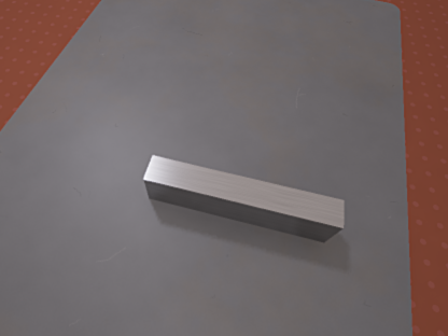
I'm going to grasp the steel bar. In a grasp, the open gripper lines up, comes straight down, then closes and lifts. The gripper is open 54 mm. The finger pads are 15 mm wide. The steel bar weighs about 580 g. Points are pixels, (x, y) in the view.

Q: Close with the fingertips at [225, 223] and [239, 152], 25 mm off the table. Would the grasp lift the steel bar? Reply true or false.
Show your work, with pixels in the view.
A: Way in: clear.
The fingers overlap it by 6 mm from their tips.
Width at the pads: 18 mm
Once gripped, the pads press on it head-on.
Weight: about 580 g
Center of mass: [239, 199], 7 mm horizontally from the middle of where it's gripped
The pads can hold that.
Answer: true
